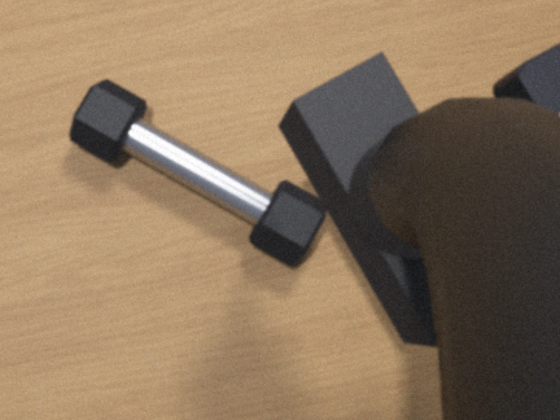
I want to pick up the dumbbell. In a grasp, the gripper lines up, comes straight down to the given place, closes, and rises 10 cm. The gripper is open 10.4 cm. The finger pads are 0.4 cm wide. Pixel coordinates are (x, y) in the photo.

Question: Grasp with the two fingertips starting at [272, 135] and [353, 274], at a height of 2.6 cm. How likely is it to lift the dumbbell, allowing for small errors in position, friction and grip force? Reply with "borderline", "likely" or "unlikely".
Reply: unlikely
